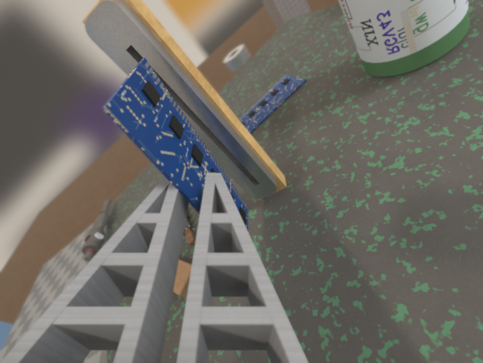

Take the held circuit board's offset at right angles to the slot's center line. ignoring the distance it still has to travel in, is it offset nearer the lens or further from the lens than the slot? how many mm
further from the lens, 4.1 mm

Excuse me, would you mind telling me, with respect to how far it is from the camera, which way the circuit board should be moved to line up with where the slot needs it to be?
Nearer the camera

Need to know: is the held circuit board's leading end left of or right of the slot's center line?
right

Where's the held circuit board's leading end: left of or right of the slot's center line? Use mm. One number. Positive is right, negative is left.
1.7

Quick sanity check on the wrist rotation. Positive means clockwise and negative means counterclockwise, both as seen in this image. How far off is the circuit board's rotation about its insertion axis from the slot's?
10.2°

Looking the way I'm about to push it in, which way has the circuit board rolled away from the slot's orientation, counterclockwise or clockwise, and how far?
Clockwise, 10.2°.

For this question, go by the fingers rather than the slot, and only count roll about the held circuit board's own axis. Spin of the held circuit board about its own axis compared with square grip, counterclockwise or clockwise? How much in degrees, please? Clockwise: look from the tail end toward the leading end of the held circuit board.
25.9 degrees counterclockwise

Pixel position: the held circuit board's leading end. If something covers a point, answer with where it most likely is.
(206, 148)

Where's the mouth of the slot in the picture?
(206, 130)

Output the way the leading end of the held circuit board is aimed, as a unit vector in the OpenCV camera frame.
[0.00, -0.69, 0.72]

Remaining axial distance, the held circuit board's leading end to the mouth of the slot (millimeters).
8.5 mm

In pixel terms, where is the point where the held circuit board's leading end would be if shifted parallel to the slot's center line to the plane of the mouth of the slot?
(208, 138)

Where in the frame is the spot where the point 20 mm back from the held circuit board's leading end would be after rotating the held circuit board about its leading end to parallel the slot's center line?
(201, 178)

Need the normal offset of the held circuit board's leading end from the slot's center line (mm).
4.4
